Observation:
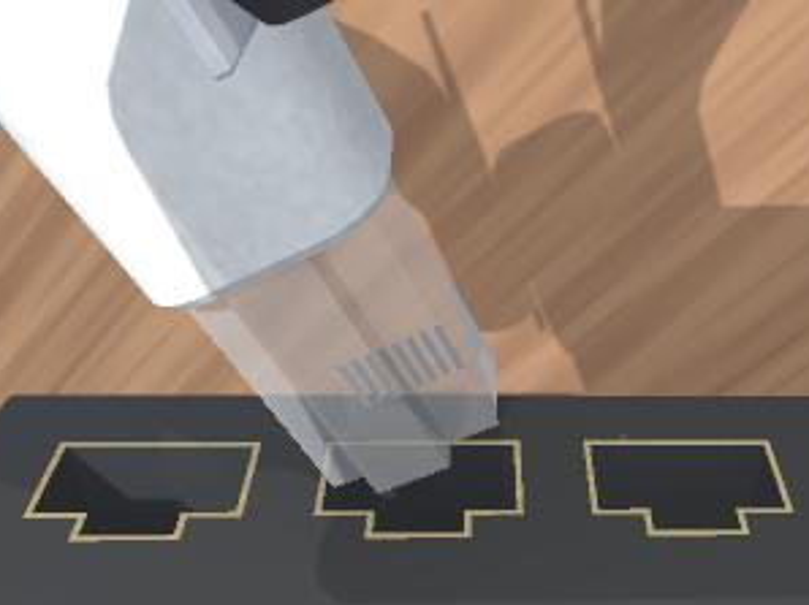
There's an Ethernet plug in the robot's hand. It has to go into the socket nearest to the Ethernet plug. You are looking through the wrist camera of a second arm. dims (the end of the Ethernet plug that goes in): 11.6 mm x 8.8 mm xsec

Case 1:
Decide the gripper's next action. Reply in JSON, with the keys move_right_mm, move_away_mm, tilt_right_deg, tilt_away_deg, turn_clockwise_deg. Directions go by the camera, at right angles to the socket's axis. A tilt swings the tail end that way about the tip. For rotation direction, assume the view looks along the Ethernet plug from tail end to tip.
{"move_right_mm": 0.0, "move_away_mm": -1.8, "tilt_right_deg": 25, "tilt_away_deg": 3, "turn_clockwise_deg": -1}
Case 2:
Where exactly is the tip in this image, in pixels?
(417, 425)
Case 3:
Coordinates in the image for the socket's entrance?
(422, 477)
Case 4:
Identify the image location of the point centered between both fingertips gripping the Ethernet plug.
(131, 50)
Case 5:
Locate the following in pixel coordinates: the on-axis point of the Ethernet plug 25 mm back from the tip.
(146, 30)
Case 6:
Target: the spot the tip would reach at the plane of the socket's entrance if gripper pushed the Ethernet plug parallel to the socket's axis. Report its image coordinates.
(420, 461)
